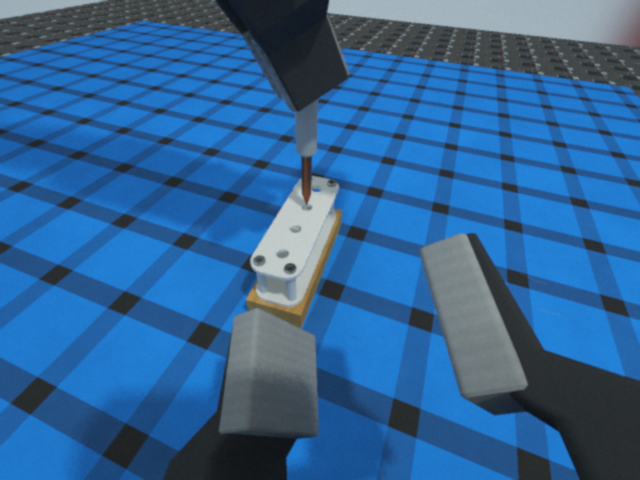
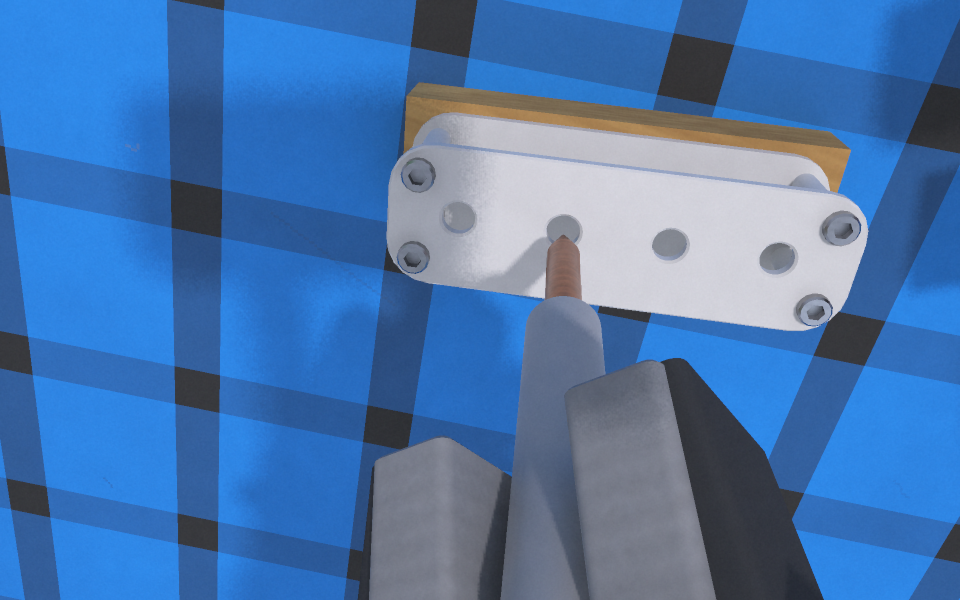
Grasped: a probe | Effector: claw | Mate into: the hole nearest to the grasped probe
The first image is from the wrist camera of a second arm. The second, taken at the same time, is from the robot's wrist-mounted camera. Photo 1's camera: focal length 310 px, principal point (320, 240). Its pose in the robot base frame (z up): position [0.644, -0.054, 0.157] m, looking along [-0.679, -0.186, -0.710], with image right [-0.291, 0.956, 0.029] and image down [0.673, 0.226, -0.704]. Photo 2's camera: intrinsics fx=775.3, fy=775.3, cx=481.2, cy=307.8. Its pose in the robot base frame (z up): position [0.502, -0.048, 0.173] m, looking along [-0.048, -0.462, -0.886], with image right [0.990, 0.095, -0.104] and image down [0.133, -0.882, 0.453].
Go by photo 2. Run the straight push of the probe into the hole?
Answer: Yes. It's lined up and straight, so guide it straight in.
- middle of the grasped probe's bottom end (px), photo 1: (306, 204)
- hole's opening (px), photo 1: (306, 207)
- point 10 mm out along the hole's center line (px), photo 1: (306, 193)
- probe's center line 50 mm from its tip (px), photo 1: (306, 122)
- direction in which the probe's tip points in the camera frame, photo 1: [-0.03, 0.70, 0.72]
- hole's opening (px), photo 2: (563, 232)
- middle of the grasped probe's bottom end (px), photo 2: (563, 236)
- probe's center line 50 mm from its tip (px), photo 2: (563, 387)
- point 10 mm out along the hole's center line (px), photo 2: (562, 253)
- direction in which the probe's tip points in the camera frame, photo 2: [0.09, -0.45, 0.89]
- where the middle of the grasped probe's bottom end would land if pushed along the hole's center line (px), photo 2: (563, 233)
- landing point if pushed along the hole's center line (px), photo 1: (306, 207)

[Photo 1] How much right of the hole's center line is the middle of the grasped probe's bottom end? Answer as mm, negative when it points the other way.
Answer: -0.1
